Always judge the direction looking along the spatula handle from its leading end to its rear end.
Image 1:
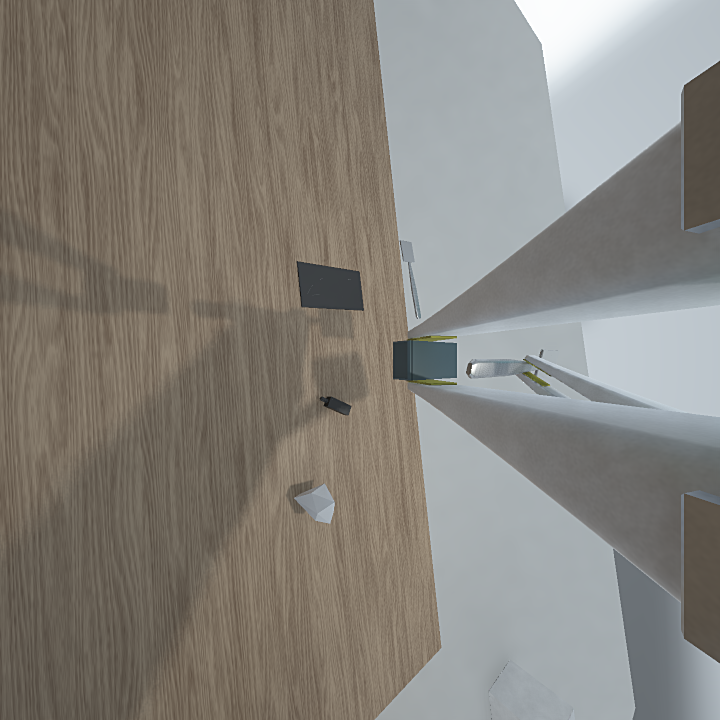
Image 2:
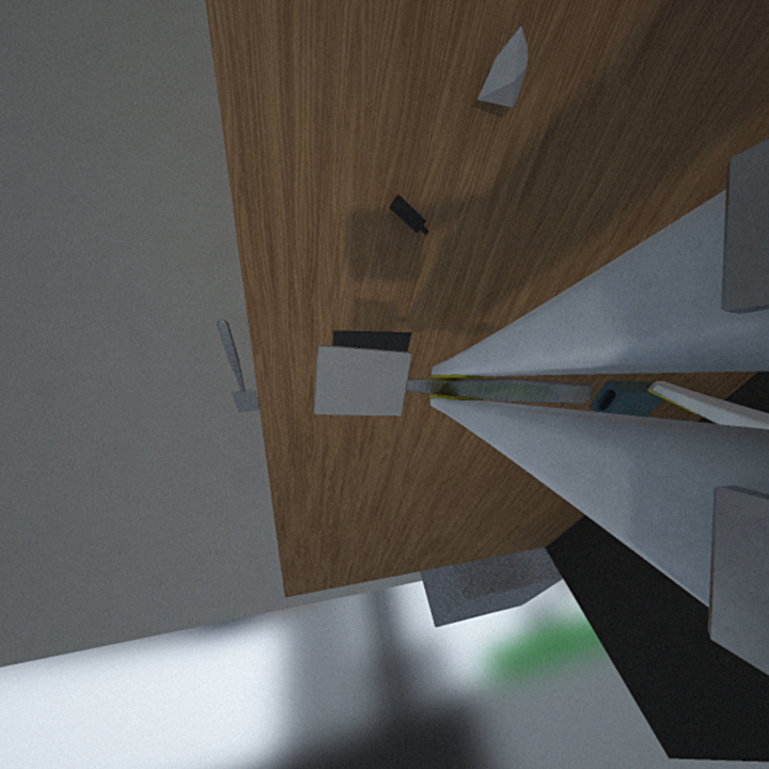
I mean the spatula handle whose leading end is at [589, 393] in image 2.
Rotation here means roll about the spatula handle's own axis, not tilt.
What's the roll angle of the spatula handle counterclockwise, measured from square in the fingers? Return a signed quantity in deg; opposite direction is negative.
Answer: 20
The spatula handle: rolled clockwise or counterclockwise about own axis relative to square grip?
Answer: counterclockwise
